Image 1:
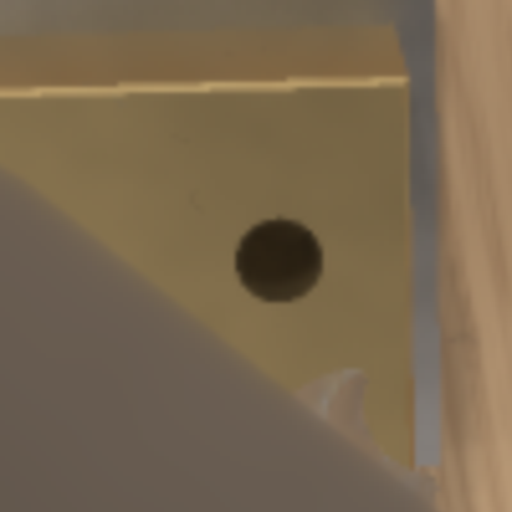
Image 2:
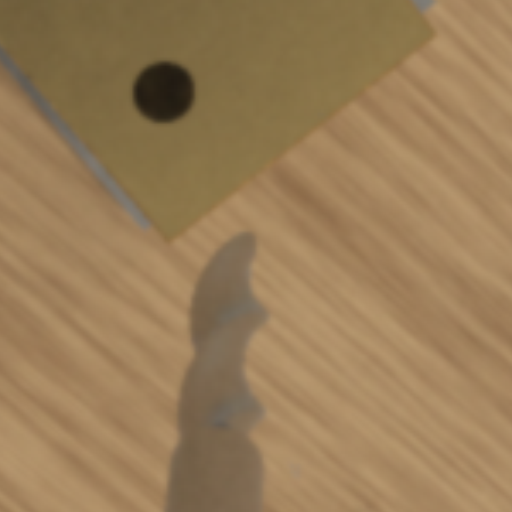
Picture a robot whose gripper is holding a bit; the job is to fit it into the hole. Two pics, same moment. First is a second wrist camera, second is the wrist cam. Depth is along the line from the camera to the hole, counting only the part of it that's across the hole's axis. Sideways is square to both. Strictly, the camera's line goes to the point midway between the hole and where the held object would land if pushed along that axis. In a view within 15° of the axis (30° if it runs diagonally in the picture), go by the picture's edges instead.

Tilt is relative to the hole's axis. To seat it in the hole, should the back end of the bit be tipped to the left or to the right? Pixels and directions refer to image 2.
right
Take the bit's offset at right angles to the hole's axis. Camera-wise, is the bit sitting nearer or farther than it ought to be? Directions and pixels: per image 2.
farther
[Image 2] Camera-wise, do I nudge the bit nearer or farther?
nearer
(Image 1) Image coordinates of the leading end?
(320, 401)
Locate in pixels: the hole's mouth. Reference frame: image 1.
(279, 261)
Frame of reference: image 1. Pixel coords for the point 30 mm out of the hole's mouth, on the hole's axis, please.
(287, 394)
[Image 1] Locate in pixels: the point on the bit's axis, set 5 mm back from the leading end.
(340, 432)
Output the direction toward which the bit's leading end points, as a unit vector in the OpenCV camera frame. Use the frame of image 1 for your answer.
[-0.24, -0.34, 0.91]
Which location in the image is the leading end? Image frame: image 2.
(234, 262)
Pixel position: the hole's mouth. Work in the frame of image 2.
(163, 92)
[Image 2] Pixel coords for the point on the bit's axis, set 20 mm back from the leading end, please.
(225, 371)
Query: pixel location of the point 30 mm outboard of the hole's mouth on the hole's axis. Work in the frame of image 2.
(203, 174)
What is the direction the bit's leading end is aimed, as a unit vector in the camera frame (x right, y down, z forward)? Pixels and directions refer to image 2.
[0.13, -0.39, 0.91]
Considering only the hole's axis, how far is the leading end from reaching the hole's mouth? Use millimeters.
42.2 mm
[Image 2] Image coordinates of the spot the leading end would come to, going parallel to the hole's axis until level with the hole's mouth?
(172, 131)
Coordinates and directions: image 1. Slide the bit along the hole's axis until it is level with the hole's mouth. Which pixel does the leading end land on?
(302, 210)
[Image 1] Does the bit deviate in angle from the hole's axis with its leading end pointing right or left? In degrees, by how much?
11.1° left
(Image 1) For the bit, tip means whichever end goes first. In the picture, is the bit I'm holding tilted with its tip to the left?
Yes
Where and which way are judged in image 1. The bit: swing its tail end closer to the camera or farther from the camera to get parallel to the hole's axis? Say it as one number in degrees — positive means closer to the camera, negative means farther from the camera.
3.3
